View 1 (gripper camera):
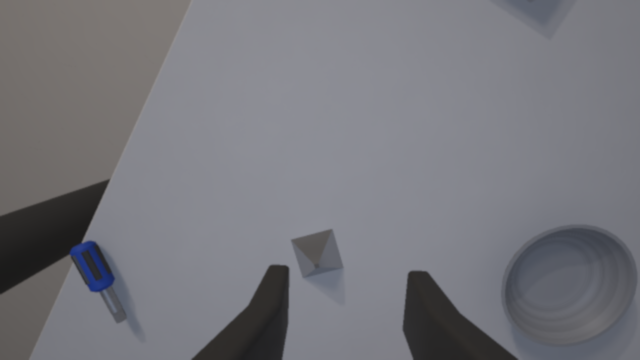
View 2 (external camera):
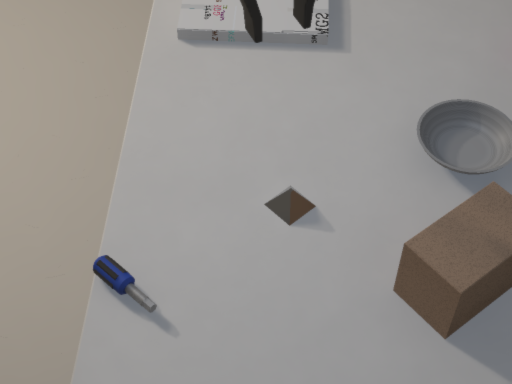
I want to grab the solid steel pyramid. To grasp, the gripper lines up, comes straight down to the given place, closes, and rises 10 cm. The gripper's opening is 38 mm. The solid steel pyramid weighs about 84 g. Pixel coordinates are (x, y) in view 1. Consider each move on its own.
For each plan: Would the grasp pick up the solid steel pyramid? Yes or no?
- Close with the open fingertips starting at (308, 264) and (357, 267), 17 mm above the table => No
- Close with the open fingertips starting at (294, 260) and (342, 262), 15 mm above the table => No
